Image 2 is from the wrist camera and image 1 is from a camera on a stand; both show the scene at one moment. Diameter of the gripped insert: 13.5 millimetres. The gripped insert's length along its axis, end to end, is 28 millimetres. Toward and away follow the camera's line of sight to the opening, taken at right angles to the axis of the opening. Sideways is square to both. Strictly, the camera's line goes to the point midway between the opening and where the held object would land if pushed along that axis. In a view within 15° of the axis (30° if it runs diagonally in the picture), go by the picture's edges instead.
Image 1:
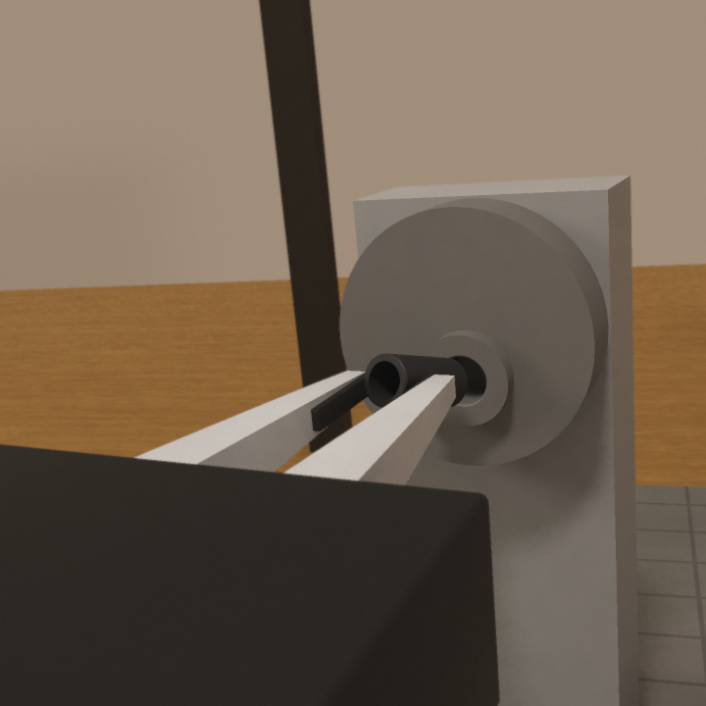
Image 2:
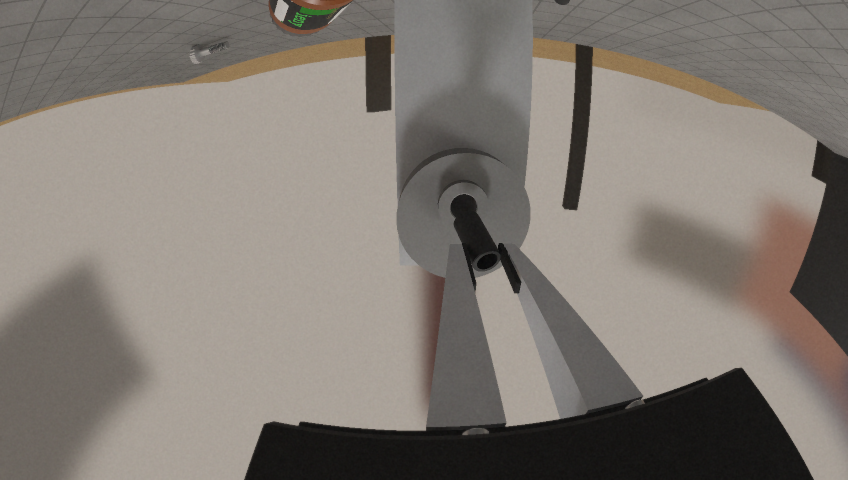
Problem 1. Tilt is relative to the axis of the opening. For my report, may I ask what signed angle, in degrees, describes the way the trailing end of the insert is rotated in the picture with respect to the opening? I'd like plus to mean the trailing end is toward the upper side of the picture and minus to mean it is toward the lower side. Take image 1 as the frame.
+16.1°
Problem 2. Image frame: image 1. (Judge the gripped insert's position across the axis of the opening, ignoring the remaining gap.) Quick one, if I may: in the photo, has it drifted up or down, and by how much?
Up, 3.3 mm
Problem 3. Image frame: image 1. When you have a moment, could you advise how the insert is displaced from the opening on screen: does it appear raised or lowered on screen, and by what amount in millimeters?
Raised, 3.3 mm
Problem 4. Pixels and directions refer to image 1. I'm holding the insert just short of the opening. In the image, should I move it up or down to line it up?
down
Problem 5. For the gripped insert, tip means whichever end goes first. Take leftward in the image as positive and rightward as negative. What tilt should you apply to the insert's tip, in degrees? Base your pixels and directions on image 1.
15.1°
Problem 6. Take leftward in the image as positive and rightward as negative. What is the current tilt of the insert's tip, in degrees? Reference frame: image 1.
-15.1°
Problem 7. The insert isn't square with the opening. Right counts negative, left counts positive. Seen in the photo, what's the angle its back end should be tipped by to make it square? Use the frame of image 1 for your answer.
-15.1°
